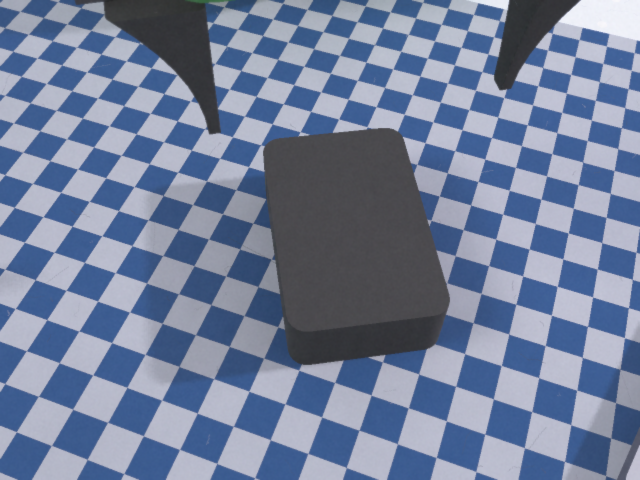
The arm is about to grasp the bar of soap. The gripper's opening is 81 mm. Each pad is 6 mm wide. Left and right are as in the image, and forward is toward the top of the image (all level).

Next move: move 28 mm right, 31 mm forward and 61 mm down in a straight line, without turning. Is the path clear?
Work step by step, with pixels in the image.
Path of the gripper's tip: [362, 105] to [424, 165]
Height above the table: 79 mm to 17 mm
After 67 mm, a finger hits the bar of soap at [310, 173].
Answer: No.
